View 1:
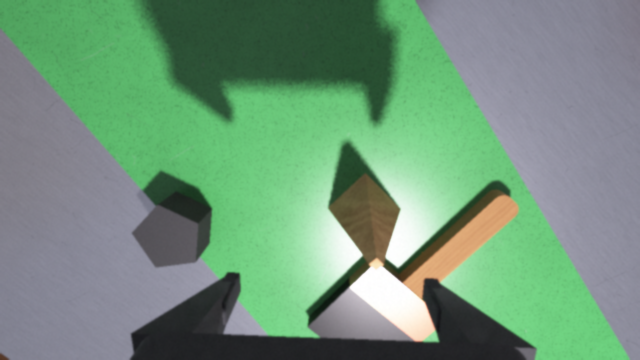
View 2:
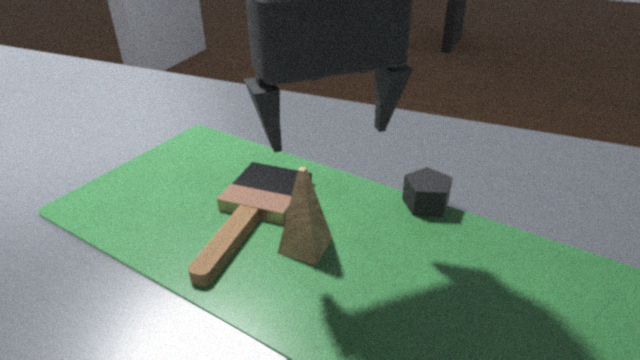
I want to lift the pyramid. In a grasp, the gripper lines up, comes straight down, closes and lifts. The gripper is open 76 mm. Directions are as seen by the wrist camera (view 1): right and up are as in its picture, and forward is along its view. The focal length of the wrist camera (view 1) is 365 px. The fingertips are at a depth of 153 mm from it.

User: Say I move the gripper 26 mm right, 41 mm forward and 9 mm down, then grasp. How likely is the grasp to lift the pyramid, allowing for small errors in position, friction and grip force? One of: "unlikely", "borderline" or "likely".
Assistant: unlikely

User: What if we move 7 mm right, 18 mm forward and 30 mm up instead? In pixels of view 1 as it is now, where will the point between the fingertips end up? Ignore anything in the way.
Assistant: [345, 209]

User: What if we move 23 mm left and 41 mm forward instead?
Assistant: [284, 262]

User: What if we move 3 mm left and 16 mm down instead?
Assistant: [323, 323]

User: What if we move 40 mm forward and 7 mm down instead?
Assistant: [328, 277]

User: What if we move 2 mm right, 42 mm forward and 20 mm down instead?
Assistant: [332, 299]

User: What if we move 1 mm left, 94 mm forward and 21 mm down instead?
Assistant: [325, 276]

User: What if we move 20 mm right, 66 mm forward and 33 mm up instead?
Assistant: [360, 198]

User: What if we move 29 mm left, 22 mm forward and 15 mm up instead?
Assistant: [269, 241]
